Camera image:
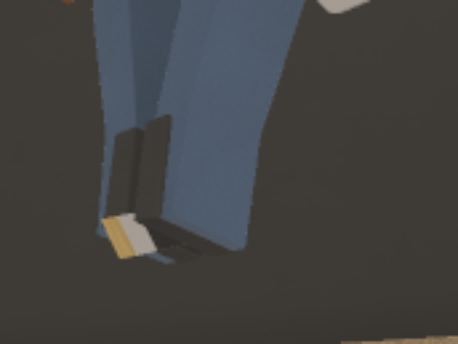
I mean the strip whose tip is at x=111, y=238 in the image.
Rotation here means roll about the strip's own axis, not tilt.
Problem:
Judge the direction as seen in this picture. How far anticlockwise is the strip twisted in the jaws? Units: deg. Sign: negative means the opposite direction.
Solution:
15.4
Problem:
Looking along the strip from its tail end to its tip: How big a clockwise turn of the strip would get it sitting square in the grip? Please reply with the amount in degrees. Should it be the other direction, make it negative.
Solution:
-15.4
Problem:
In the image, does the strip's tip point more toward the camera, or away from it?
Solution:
toward
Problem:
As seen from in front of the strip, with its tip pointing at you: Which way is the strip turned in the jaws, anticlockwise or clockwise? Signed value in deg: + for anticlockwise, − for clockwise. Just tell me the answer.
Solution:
15.4
